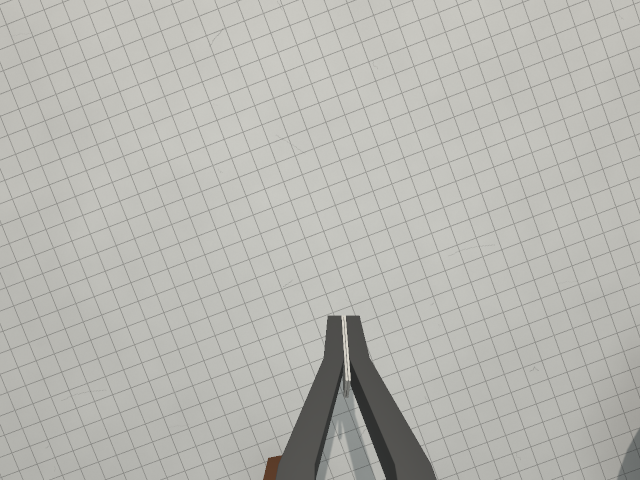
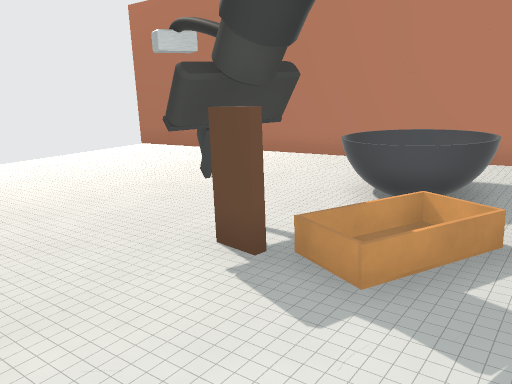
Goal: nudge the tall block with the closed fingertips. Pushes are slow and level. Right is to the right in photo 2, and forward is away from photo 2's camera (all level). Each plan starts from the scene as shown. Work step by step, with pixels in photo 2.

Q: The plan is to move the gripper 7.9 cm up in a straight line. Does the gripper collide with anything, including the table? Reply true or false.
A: Path of the gripper's tip: (208, 172) to (203, 103)
Height above the table: 4.7 cm to 12.5 cm
Nothing is in the way.
Answer: false

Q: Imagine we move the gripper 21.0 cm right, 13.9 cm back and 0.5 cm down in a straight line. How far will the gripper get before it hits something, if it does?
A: Path of the gripper's tip: (208, 172) to (437, 198)
Height above the table: 4.7 cm to 4.2 cm
After 2.1 cm, the body of the gripper hits the tall block at (220, 106).
Answer: About 2.1 cm
